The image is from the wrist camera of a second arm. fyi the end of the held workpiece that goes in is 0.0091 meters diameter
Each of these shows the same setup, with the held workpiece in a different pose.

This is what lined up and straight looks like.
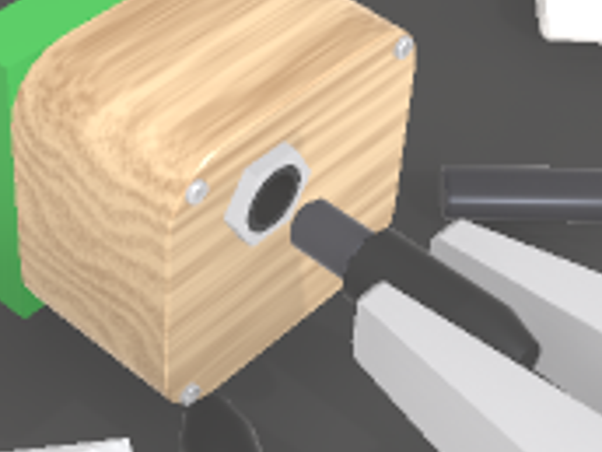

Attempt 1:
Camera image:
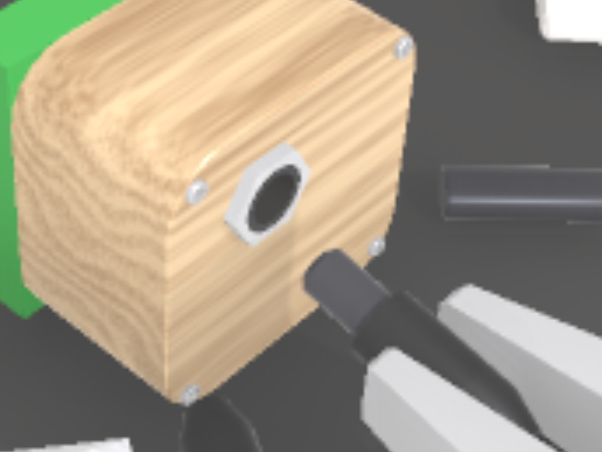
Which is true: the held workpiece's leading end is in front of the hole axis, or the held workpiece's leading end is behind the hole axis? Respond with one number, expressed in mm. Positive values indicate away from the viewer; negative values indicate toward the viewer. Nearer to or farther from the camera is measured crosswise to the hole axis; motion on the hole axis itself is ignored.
5

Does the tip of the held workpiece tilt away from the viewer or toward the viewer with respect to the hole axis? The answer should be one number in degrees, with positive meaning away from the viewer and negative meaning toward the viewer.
-8.7

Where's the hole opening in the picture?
(274, 198)

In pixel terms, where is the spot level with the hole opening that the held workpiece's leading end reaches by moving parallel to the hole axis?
(268, 231)

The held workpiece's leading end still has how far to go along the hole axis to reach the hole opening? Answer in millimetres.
11 mm

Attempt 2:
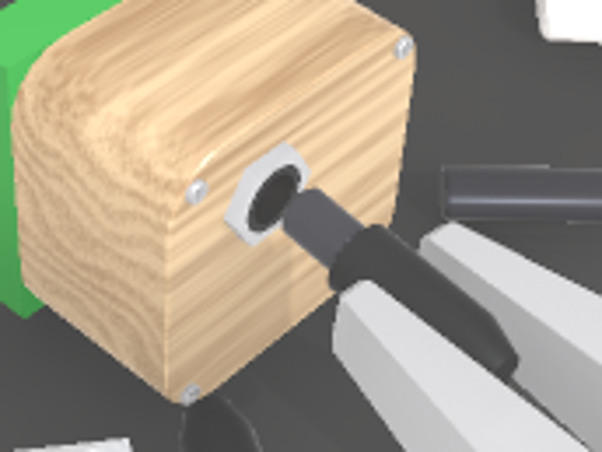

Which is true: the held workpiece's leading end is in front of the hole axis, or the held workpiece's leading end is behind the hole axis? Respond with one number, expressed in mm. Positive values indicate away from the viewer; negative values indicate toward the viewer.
-1

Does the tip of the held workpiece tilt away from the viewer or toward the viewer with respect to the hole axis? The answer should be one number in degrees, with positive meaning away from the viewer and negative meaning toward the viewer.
0.1

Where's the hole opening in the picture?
(274, 198)

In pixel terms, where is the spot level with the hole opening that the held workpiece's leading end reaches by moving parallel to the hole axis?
(274, 191)

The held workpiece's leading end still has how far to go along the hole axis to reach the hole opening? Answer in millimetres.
5 mm

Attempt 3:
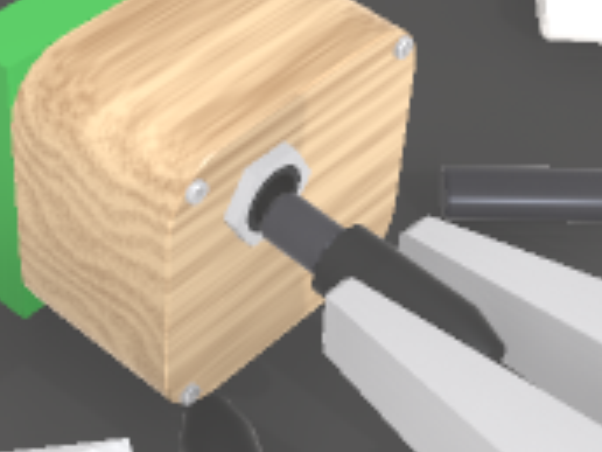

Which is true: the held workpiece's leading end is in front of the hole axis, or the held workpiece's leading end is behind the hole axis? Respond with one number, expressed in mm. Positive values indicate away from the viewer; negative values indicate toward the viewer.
1

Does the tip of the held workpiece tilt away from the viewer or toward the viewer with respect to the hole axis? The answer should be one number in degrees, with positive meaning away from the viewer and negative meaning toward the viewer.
-2.3

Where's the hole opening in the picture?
(274, 198)

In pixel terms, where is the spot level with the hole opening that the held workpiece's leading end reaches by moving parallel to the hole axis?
(270, 209)

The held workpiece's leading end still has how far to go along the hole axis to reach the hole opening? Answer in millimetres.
1 mm
